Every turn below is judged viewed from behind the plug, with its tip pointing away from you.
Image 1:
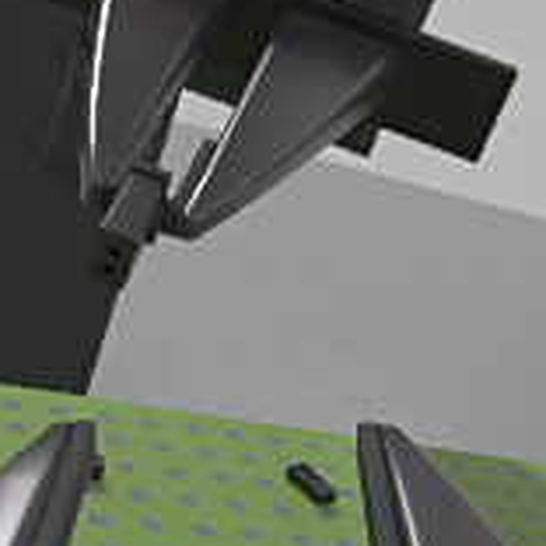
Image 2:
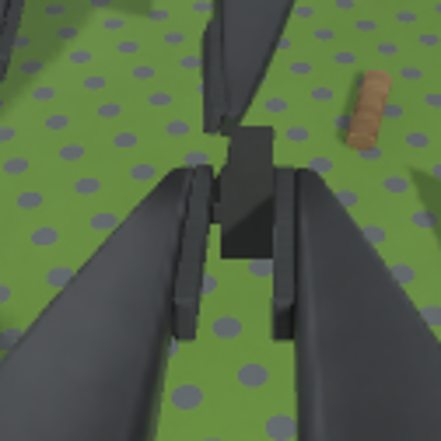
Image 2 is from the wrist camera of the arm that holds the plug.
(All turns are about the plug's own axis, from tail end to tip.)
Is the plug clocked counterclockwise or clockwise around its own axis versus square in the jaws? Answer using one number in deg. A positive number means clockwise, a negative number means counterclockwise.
0
